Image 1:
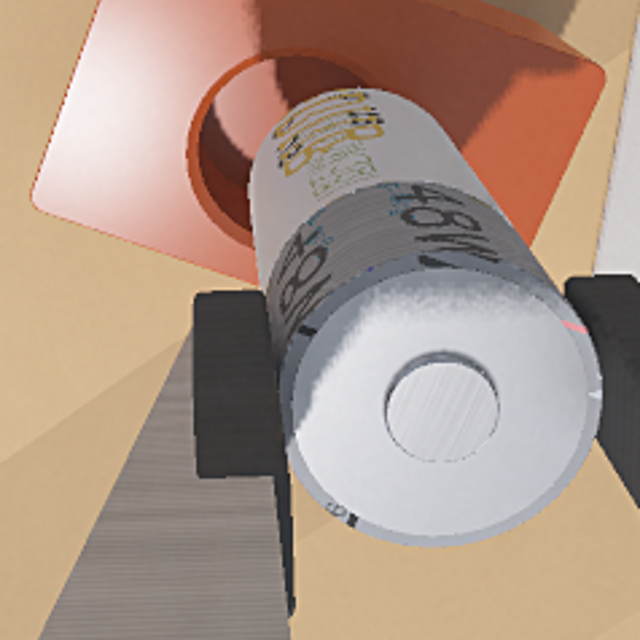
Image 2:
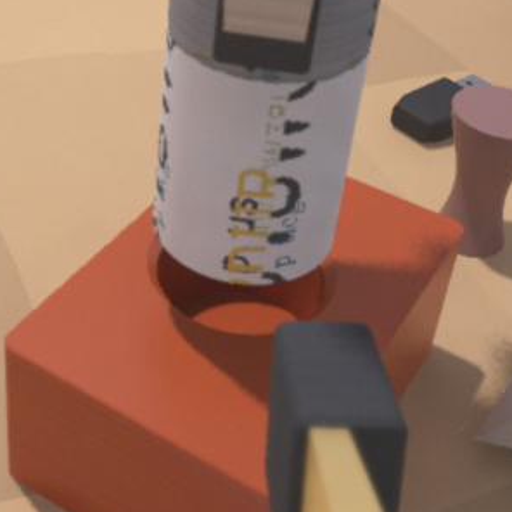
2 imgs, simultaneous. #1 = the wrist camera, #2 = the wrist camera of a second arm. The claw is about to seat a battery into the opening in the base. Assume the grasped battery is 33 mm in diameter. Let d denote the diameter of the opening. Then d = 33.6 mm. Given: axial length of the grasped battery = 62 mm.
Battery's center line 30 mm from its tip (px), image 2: (261, 85)

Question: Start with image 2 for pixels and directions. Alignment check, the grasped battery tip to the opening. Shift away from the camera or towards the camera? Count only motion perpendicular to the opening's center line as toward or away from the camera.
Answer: Away

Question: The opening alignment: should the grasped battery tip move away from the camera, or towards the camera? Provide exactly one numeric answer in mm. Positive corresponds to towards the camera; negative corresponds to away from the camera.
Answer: -7.6
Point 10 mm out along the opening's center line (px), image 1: (301, 174)
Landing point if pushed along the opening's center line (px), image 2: (234, 290)

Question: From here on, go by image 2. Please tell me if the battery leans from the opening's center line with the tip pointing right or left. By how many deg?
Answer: 0°

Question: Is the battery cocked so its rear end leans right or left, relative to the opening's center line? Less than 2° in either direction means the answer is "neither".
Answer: neither
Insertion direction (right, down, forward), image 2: [-0.05, 0.83, 0.55]
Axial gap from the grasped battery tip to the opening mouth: 16.5 mm
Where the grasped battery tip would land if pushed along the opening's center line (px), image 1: (341, 155)
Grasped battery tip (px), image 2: (242, 224)
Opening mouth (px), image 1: (296, 154)
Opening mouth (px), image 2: (241, 265)
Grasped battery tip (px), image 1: (354, 189)
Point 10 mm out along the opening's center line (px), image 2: (246, 226)

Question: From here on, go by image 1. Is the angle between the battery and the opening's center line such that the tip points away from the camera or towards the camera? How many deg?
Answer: 0°
